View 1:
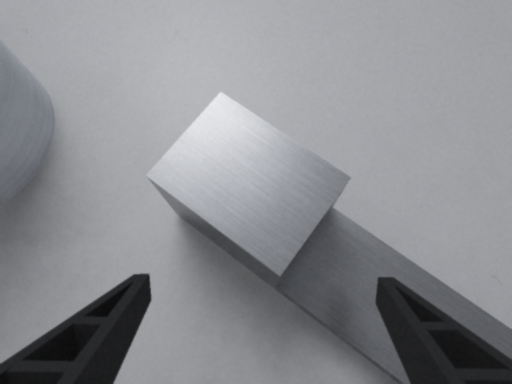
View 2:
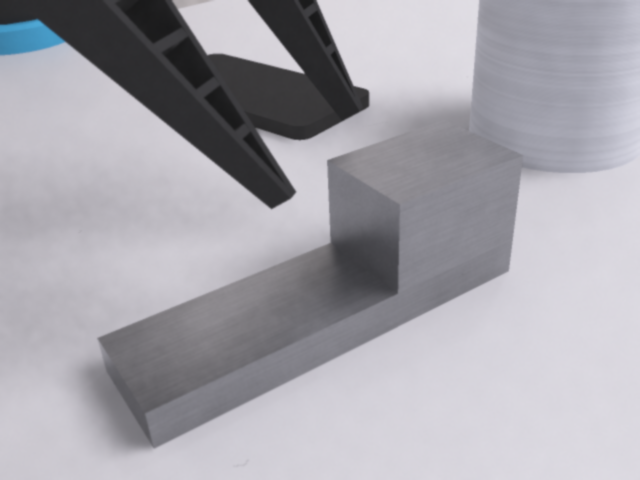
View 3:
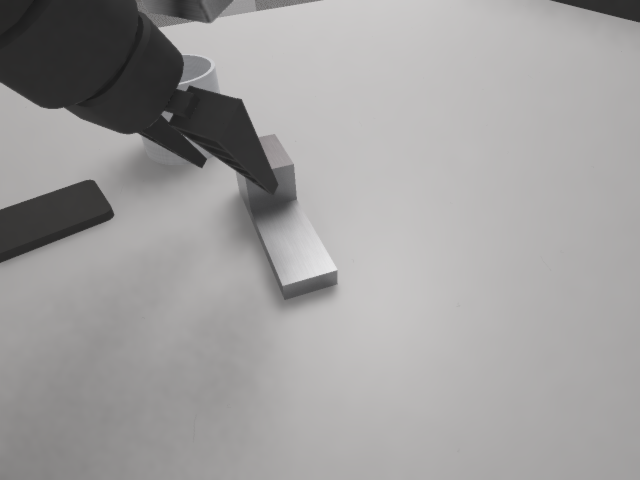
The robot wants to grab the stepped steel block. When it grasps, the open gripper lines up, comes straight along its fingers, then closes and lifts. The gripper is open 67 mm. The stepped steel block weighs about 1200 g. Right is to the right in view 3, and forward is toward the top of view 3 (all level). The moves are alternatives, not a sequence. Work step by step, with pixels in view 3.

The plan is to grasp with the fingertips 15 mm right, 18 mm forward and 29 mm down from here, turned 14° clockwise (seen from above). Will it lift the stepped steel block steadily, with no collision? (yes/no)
Open fingertips: (239, 177) and (288, 209)
Their height above the table: 20 mm
Way in: a finger hits the stepped steel block at (236, 168).
Answer: no

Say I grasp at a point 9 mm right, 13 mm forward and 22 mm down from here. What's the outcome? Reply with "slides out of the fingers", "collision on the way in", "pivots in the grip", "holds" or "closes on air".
Open fingertips: (223, 177) and (286, 201)
Their height above the table: 26 mm
Way in: clear.
The fingers overlap it by 24 mm from their tips.
They meet a corner or a slope.
That's too steep for friction to hold.
Answer: slides out of the fingers

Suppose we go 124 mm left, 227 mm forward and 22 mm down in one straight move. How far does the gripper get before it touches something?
Path of the gripper's tip: (236, 175) to (163, 90)
Height above the table: 49 mm to 26 mm
After 24 mm, a finger hits the stepped steel block at (260, 171).
Answer: About 24 mm

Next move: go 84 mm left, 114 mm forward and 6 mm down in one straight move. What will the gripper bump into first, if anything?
Path of the gripper's tip: (236, 175) to (167, 118)
Height above the table: 49 mm to 43 mm
After 25 mm, a finger hits the stepped steel block at (254, 172).
Answer: The stepped steel block

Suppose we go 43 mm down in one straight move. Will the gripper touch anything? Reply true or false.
Path of the gripper's tip: (236, 175) to (244, 219)
Height above the table: 49 mm to 5 mm
After 33 mm, a finger hits the stepped steel block at (275, 228).
Answer: true
